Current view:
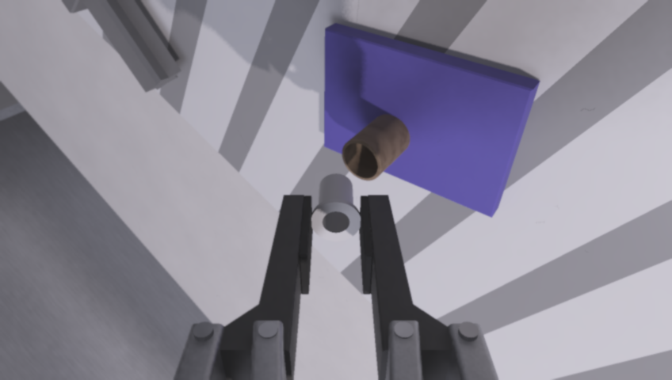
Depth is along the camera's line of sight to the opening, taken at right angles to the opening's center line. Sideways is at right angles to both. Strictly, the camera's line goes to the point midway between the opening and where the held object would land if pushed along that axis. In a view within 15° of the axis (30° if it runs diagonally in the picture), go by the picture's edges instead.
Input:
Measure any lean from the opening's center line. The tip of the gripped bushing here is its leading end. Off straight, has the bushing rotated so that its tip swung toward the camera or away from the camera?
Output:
Away from the camera

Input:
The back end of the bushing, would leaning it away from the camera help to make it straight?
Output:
Yes

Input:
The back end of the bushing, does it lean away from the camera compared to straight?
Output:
No

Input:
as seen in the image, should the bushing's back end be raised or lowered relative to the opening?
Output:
it should be raised.

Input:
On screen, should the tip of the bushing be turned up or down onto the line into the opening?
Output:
down

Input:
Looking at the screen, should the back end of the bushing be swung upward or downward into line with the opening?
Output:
upward

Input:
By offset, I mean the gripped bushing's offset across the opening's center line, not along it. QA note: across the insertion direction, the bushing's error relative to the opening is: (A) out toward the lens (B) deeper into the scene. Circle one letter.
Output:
B

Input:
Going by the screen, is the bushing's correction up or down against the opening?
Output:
The correction is up on the screen.

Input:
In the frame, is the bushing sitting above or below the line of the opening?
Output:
Below

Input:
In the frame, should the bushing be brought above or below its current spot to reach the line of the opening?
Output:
Above
